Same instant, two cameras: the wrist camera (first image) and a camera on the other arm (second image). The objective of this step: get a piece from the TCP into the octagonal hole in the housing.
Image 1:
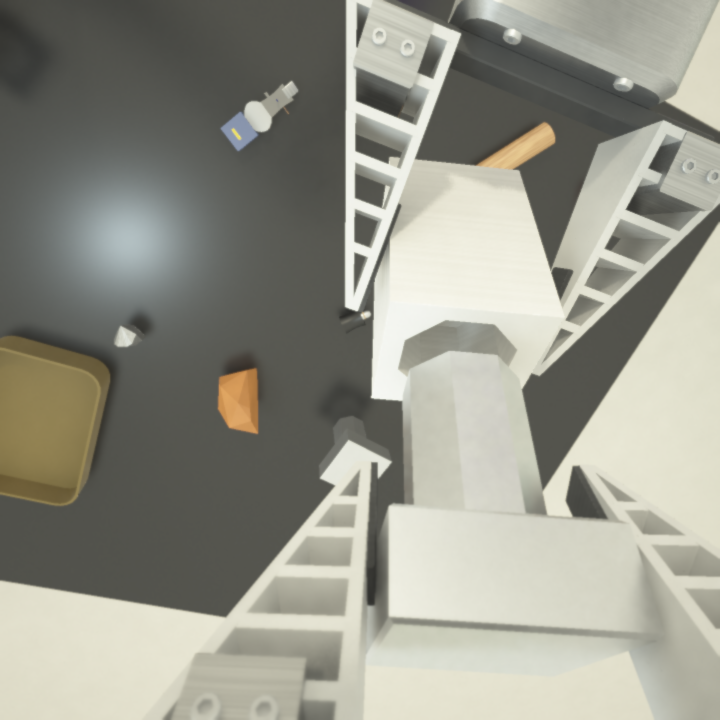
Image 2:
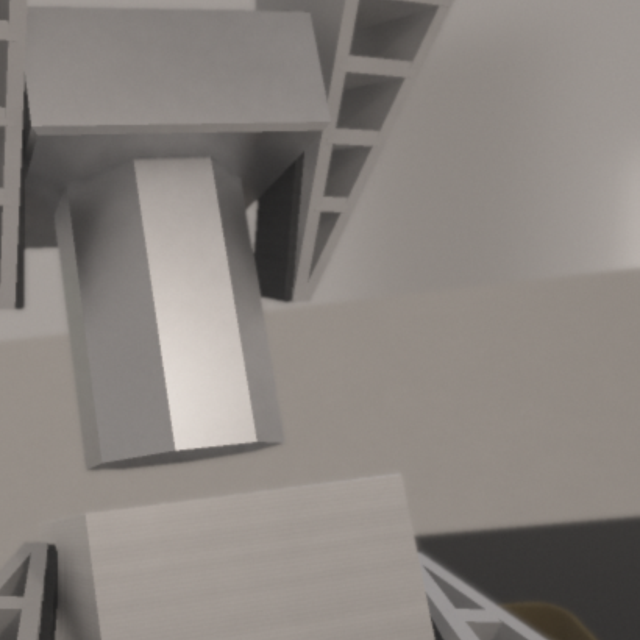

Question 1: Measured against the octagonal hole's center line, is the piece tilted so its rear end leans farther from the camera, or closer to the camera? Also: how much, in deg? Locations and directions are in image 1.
0°

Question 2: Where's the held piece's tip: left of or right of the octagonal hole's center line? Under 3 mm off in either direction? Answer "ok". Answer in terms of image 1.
ok

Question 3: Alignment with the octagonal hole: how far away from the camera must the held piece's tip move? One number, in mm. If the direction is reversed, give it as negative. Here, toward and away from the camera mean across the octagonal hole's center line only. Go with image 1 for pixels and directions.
-3.5

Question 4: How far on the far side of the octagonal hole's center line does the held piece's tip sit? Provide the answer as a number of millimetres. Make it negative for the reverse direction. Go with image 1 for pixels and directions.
3.5

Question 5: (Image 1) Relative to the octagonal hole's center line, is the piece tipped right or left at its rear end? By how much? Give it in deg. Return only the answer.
0°
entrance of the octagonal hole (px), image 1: [455, 359]
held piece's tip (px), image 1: [459, 387]
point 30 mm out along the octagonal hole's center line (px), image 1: [464, 443]
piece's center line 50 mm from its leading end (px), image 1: [476, 549]
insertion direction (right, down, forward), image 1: [0.04, -0.78, 0.63]
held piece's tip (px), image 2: [183, 457]
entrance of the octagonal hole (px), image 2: [202, 500]
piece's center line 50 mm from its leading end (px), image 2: [145, 199]
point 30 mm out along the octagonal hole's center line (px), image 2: [177, 335]
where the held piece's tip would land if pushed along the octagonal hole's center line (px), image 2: [190, 502]
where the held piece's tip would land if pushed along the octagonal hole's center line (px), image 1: [456, 366]

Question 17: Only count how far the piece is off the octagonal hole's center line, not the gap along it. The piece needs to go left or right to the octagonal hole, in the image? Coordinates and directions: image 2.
Right

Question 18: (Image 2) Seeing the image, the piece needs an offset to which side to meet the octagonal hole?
The right
